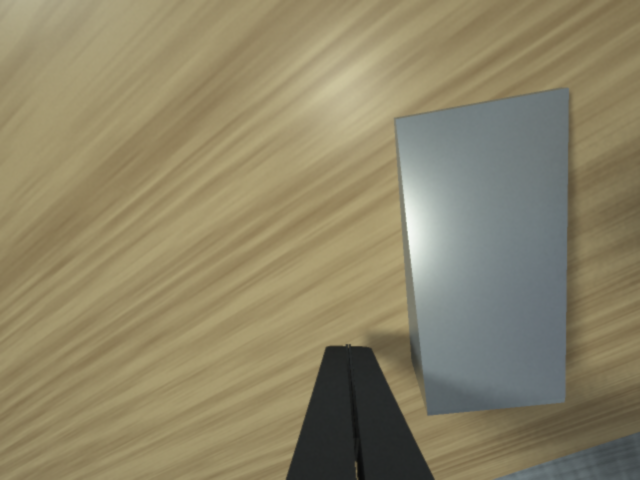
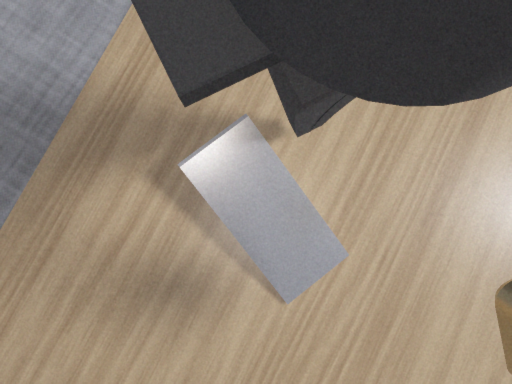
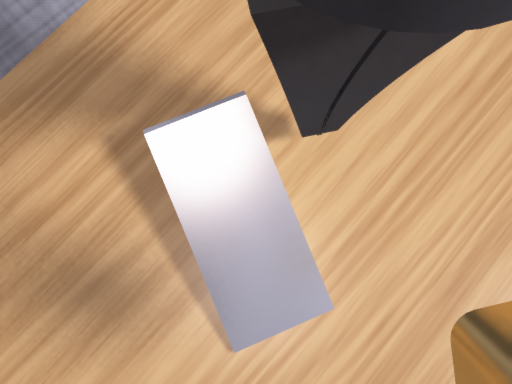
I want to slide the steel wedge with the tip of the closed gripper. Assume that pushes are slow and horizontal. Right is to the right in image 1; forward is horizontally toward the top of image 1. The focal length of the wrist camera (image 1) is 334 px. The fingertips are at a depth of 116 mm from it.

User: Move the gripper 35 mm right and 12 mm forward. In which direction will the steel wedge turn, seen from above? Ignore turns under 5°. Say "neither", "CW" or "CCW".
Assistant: CCW

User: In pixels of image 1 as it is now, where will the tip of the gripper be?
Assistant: [455, 328]

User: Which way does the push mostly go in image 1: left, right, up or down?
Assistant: right
